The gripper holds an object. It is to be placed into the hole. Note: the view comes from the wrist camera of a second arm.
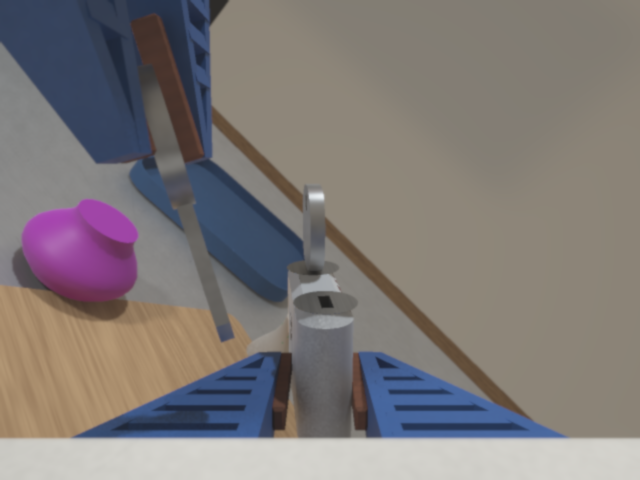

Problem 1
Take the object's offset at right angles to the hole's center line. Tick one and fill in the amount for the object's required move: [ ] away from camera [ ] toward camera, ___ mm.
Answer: Away from camera, 18.7 mm

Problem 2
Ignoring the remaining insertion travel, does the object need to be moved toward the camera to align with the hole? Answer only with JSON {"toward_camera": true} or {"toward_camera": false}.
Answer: {"toward_camera": false}

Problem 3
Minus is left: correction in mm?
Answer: 16.4 mm

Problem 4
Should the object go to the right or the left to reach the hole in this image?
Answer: The right

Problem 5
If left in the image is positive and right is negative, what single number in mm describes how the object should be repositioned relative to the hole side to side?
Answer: -16.4 mm

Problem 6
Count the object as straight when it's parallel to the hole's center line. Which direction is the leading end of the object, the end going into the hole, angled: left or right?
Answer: right

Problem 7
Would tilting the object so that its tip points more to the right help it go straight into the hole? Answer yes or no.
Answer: no

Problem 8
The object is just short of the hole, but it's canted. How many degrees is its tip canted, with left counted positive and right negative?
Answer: -15.5°

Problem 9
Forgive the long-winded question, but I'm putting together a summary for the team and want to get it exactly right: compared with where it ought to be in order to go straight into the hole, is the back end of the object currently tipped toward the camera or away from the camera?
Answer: Away

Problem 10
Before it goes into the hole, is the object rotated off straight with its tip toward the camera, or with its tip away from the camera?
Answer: It's rotated with its tip toward the camera.
